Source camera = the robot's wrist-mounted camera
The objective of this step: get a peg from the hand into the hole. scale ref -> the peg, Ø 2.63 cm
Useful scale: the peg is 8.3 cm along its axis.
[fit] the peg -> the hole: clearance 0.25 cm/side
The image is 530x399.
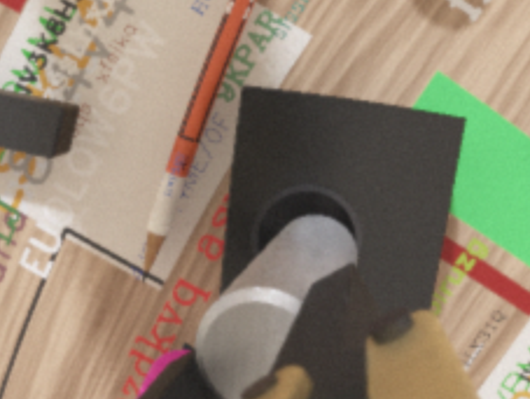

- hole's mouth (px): (306, 239)
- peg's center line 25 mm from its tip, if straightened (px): (319, 279)
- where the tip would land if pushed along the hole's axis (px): (315, 251)
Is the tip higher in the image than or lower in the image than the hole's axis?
lower
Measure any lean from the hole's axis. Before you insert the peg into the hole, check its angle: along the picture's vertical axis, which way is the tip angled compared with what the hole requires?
Down
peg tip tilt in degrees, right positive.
9
